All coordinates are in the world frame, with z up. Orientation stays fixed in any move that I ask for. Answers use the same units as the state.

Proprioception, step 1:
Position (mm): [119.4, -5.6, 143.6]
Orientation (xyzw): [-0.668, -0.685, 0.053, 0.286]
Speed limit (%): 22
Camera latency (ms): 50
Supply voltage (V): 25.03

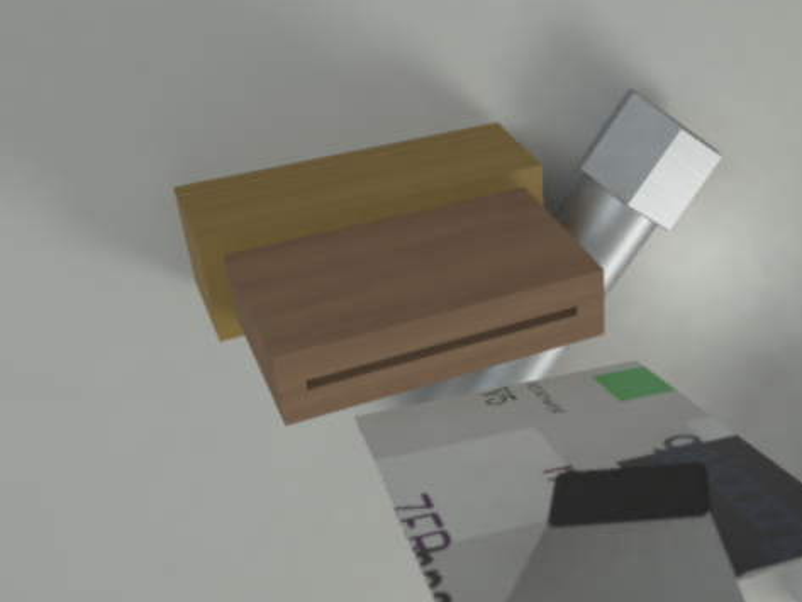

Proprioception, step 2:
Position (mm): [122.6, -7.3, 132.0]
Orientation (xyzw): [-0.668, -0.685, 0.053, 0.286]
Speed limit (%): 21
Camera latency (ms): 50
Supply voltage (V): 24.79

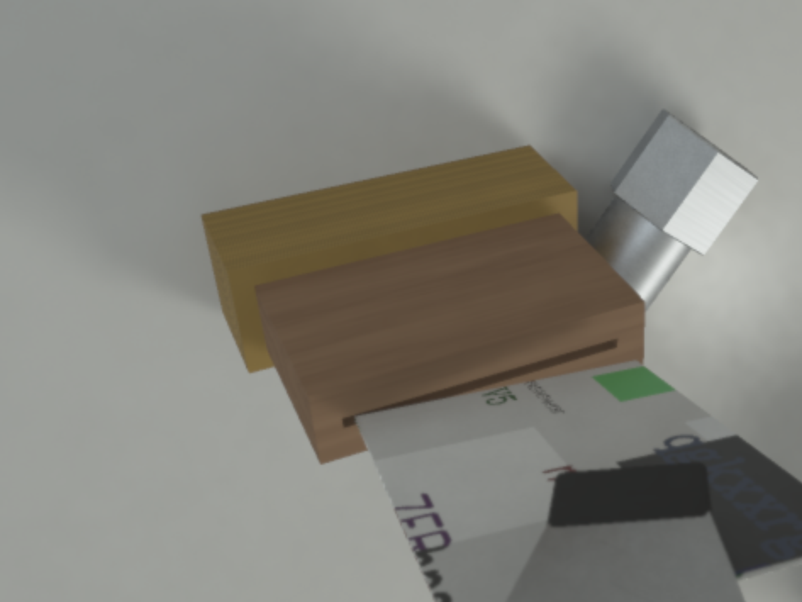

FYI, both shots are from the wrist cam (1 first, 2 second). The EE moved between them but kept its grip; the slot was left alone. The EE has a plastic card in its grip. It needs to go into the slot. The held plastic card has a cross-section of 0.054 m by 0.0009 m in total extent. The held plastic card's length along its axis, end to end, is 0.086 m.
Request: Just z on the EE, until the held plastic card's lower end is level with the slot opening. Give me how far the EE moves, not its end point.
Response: [0.0, 0.0, -3.5]
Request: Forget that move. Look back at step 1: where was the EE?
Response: [119.4, -5.6, 143.6]
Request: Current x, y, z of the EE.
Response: [122.6, -7.3, 132.0]
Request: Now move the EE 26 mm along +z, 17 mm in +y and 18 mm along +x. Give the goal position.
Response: [140.6, 9.7, 158.0]
